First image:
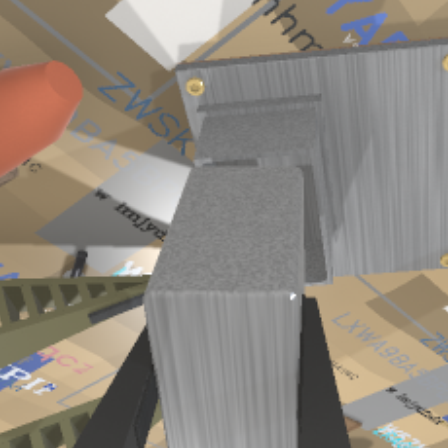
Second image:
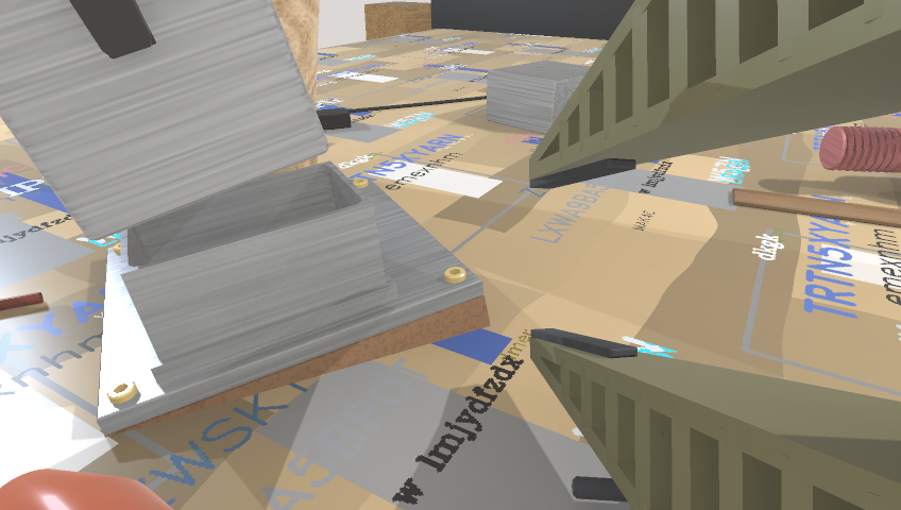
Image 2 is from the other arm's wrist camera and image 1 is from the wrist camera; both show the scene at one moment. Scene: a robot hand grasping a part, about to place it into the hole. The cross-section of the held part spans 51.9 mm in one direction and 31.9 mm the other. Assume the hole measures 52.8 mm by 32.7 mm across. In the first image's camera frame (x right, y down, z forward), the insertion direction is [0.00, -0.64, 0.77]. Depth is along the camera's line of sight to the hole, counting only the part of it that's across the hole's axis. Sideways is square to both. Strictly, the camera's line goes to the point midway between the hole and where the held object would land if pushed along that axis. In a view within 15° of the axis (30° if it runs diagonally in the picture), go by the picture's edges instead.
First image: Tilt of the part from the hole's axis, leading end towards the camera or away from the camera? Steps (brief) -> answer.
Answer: Leading end at [251, 243]
50 mm back along its center line: [232, 359]
If it were straight, that would be at [234, 383]
The difference has a component of 21.3 px towards the camera
At about 2.59 px/mm, that's 21.3 / 2.59 = 8.2 mm
Its tail end leans asin(8.2 / 50) = 9° that way, so its leading end points away from the camera
Answer: Away
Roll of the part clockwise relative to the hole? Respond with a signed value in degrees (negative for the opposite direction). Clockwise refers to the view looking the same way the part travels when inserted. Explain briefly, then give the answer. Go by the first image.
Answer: Across its leading end, its midline runs from [200, 243] to [301, 243]
Matched to the hole, that would run from [200, 248] to [301, 239]
So it's rolled about 6° clockwise
Answer: 6
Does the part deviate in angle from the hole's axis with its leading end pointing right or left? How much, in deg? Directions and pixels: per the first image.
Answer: 1° right
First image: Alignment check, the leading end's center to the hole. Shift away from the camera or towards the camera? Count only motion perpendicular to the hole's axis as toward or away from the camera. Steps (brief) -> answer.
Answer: The first image: leading end at [251, 243], hole at [268, 226]
The second image: leading end at [214, 172], hole at [242, 208]
Let g be the gap along the axis, d the offset away from the first image's camera, and s the offset to the right in the first image
s ≈ -4.8 mm
In the first image it looks 5.6 mm out along the axis: 0.66 g + 0.75 d + 0.01 s = 5.6
In the second image it looks 9.5 mm out along the axis: 0.93 g - 0.07 d + 0.37 s = 9.5
Solving: g = 11.9 mm, d = -2.9 mm
Answer: Away
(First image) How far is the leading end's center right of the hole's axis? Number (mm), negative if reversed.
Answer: -4.8
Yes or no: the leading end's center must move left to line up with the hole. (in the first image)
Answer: No
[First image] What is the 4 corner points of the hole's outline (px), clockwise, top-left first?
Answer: [199, 163], [310, 153], [328, 281], [233, 288]
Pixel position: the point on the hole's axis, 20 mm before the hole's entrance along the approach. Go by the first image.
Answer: [264, 271]
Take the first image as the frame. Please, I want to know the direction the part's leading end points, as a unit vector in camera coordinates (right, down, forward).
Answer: [0.00, -0.50, 0.86]
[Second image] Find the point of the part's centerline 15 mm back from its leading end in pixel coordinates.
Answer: [181, 110]
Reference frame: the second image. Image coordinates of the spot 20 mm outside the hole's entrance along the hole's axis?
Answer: [219, 130]
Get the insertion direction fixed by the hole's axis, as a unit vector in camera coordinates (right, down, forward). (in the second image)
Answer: [0.09, 0.86, 0.50]
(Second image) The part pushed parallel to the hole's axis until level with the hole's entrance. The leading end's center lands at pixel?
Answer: [228, 218]
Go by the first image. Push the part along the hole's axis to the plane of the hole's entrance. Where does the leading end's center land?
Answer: [254, 218]
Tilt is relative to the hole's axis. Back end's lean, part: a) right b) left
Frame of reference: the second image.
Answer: b
